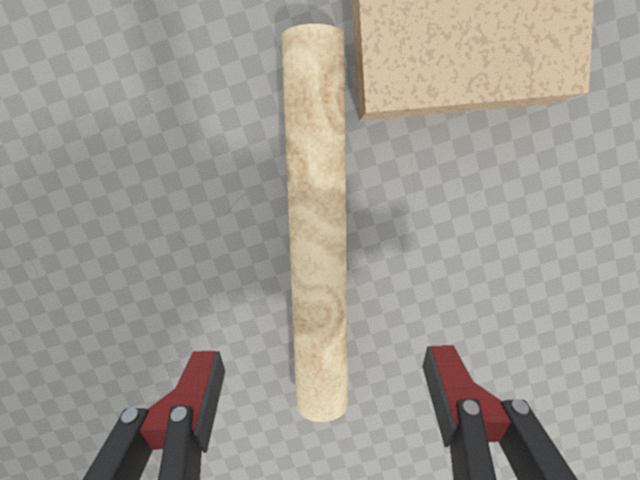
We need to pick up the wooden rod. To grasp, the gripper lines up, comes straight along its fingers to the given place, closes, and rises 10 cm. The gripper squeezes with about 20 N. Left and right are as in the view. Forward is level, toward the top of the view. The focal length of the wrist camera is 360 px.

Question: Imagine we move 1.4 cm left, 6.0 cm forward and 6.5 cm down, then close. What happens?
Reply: It's held firmly, and lifts cleanly.

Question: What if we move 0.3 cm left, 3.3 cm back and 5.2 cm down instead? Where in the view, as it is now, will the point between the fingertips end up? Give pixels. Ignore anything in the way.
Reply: [315, 365]

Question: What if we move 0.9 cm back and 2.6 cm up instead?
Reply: [324, 428]

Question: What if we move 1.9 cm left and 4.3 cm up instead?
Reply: [252, 444]

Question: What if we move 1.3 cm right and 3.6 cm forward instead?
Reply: [359, 267]
